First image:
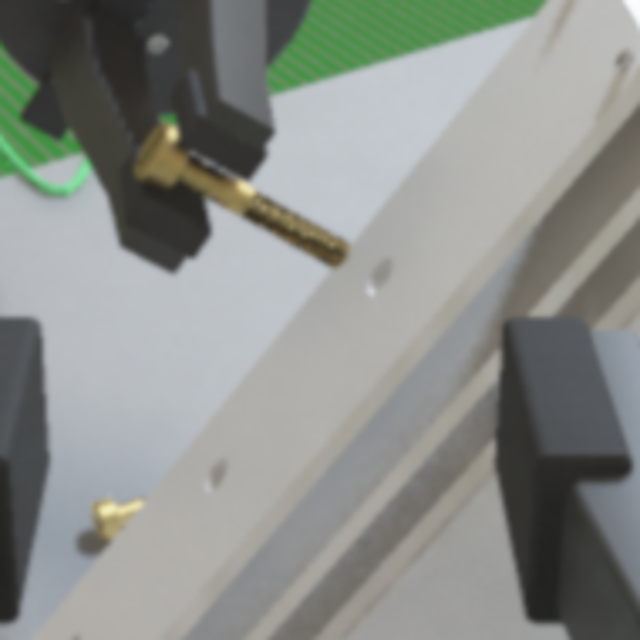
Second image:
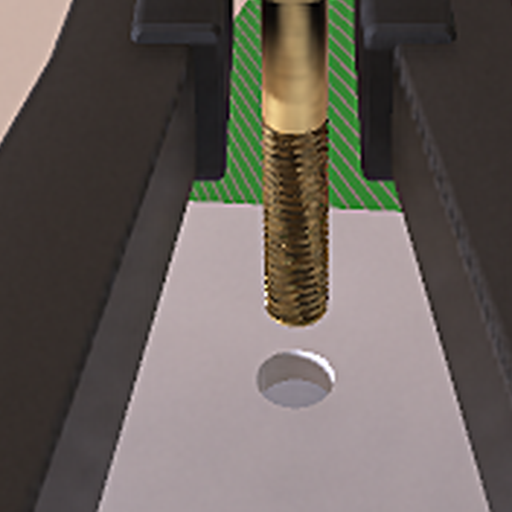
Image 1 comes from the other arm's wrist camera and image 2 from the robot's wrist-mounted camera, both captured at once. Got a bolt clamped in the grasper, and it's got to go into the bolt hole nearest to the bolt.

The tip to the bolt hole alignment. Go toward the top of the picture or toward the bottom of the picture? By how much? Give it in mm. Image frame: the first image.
0 mm

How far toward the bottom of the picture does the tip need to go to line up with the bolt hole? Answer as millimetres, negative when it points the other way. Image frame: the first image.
0

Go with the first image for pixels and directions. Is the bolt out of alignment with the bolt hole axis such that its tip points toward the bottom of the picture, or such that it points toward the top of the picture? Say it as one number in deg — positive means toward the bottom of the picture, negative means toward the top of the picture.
0
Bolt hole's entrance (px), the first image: (380, 276)
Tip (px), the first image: (341, 256)
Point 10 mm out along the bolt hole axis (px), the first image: (336, 252)
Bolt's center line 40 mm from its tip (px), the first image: (160, 154)
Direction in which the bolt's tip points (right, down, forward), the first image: [0.82, 0.46, 0.34]
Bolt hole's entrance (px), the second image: (295, 378)
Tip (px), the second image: (296, 306)
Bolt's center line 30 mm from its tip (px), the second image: (294, 35)
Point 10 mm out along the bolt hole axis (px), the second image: (294, 296)
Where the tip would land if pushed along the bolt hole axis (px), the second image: (296, 378)
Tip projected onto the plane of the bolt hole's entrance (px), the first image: (379, 277)
